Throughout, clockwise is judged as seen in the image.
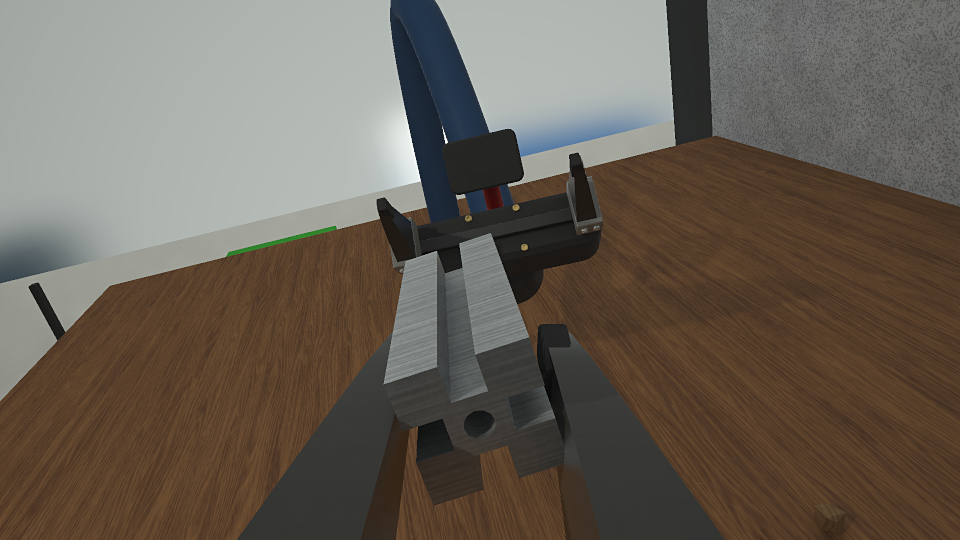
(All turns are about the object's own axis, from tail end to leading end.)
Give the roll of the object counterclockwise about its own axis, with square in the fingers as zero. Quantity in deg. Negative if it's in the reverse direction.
18
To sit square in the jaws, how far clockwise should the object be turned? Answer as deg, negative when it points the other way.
18
